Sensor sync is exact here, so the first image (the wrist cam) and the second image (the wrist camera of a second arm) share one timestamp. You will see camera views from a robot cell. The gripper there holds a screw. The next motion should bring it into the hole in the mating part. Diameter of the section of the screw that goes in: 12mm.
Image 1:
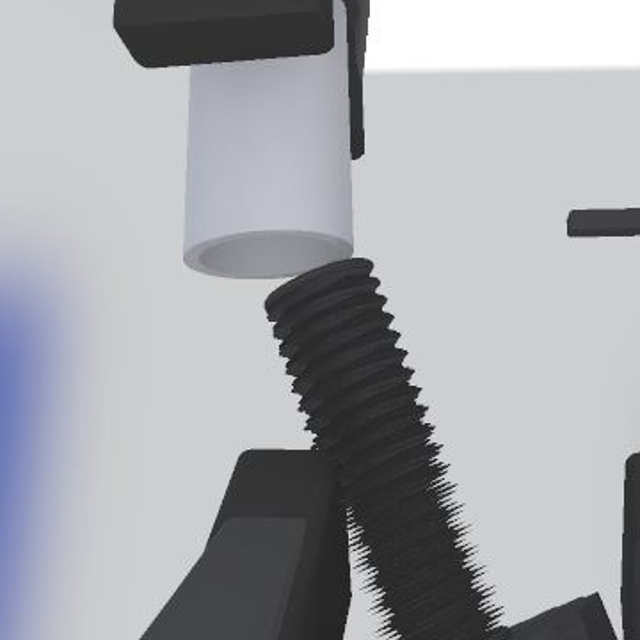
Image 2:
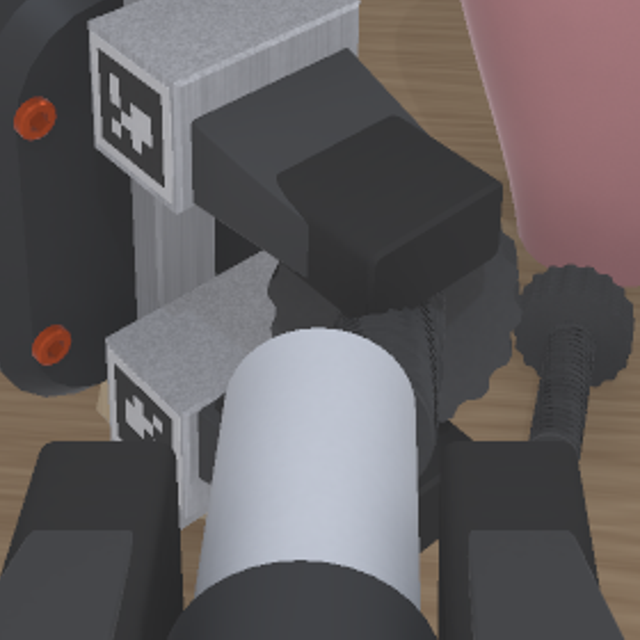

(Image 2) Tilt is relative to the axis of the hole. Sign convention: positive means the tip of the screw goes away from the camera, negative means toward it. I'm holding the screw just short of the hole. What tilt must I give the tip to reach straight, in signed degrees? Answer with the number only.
18
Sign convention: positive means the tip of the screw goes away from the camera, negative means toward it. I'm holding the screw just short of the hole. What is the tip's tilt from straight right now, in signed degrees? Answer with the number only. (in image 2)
-18
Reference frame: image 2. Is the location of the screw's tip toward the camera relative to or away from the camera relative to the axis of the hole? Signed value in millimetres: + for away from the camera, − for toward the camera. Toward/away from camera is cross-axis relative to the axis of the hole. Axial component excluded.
3.9
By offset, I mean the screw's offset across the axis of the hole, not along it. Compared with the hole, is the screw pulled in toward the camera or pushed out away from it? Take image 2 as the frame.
Pushed out
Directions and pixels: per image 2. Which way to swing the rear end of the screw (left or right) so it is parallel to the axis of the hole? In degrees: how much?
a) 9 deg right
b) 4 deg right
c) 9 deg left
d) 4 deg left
d
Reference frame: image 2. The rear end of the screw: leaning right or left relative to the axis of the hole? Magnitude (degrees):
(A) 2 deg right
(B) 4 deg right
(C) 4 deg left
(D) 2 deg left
B
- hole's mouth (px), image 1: (269, 256)
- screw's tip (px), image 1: (317, 281)
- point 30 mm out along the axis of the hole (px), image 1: (269, 592)
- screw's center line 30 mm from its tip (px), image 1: (425, 581)
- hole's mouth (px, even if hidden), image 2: (320, 409)
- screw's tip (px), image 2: (370, 434)
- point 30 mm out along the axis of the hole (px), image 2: (332, 218)
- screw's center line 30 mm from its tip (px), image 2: (390, 324)
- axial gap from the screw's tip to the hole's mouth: 1.8 mm
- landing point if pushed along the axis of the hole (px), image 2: (369, 449)
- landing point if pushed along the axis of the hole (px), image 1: (317, 263)
